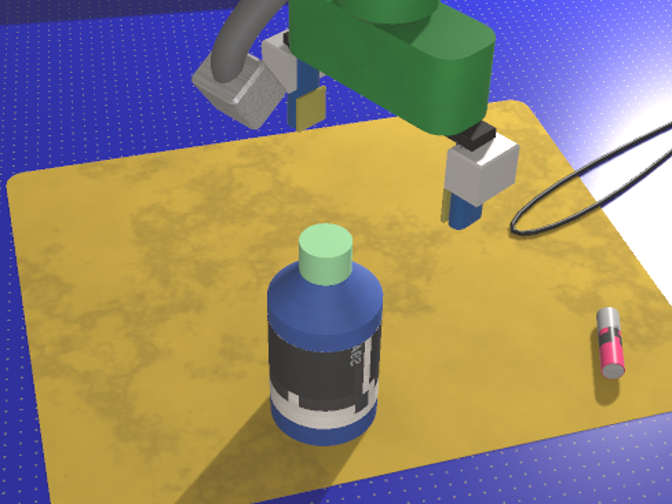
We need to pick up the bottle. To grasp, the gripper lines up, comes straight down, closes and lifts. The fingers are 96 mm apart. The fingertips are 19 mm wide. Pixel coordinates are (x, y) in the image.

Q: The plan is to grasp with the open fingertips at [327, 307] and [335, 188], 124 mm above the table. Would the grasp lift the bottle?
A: Yes
